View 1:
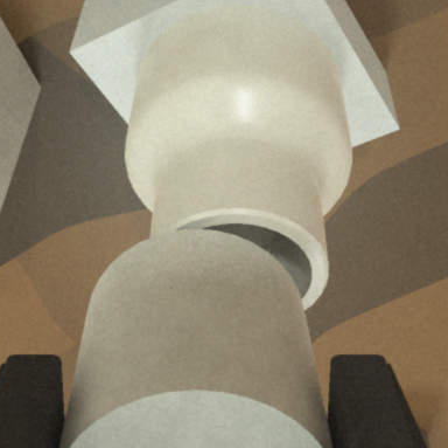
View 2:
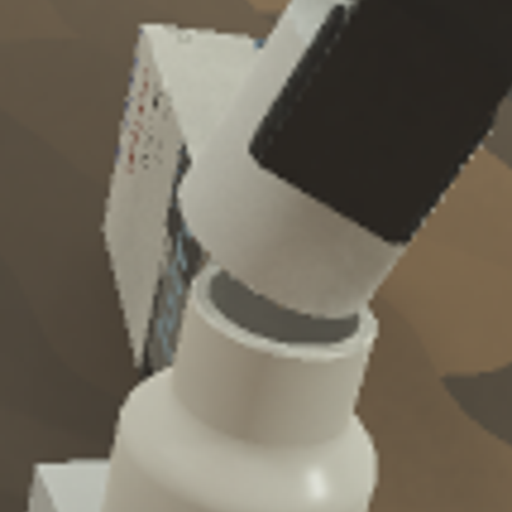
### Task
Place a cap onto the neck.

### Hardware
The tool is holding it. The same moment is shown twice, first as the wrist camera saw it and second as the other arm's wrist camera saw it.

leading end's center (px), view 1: x=195, y=324
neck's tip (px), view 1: x=237, y=275
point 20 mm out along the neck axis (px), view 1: x=236, y=403
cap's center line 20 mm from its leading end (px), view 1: x=195, y=431
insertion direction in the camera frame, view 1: [0.05, -0.56, 0.83]
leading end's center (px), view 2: x=274, y=241
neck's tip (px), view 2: x=284, y=303
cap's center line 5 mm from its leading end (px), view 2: x=292, y=214
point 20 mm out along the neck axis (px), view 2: x=317, y=175
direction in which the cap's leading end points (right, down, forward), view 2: [-0.50, 0.70, 0.51]
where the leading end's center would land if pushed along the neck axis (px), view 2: x=265, y=279
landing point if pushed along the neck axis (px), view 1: x=197, y=289
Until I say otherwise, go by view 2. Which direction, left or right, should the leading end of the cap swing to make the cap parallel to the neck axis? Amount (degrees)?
right, 17.6°
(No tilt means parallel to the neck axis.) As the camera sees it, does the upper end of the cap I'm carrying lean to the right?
Yes
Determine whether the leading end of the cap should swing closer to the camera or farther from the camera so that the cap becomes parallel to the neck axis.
closer
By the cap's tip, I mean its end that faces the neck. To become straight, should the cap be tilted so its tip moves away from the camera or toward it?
It should be tilted so its tip moves toward the camera.
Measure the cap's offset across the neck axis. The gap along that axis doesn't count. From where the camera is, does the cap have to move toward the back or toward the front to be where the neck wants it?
front
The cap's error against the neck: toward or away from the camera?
Away
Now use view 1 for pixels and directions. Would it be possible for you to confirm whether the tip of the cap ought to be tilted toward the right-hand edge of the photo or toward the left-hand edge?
It ought to be tilted toward the right-hand edge.
